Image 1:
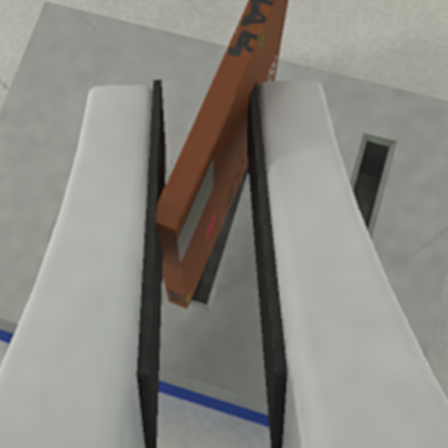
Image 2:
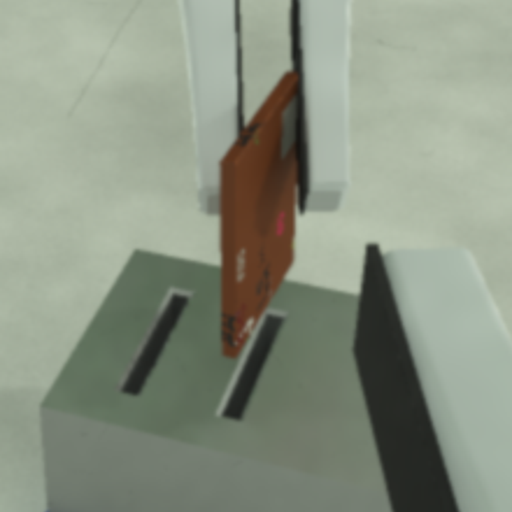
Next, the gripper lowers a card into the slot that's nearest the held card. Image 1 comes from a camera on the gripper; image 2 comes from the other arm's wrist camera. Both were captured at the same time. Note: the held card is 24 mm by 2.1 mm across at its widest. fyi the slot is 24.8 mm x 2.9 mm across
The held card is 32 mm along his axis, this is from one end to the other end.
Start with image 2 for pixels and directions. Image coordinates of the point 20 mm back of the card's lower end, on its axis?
(260, 192)
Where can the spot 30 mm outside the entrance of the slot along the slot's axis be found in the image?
(268, 191)
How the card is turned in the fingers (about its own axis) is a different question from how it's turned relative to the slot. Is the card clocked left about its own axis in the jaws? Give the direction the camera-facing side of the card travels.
Yes
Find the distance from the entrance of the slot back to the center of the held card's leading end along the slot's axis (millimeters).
8.0
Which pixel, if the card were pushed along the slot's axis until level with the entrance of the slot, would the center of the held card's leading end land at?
(255, 349)
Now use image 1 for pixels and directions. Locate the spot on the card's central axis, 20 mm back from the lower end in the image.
(223, 140)
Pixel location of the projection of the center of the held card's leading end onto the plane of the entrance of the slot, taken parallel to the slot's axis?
(223, 224)
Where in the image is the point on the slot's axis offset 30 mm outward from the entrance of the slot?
(213, 104)
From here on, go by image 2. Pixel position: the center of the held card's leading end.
(259, 307)
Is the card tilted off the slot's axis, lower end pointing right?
Yes
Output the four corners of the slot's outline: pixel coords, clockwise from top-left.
(266, 310), (284, 314), (240, 417), (220, 413)
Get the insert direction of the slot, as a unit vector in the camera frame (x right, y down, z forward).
[0.03, 0.73, 0.68]
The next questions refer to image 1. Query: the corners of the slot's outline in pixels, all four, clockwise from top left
(243, 106), (266, 112), (206, 304), (183, 296)
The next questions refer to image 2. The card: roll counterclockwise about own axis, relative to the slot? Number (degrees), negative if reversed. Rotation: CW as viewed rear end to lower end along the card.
-5
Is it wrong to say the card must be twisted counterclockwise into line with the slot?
No
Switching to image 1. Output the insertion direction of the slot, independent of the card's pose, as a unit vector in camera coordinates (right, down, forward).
[0.09, 0.31, 0.95]
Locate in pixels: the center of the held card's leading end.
(220, 205)
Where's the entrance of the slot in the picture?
(225, 201)
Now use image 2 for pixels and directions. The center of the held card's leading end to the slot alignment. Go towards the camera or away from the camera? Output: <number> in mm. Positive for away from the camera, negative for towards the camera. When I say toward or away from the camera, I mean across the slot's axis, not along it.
-2.8
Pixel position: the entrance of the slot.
(254, 361)
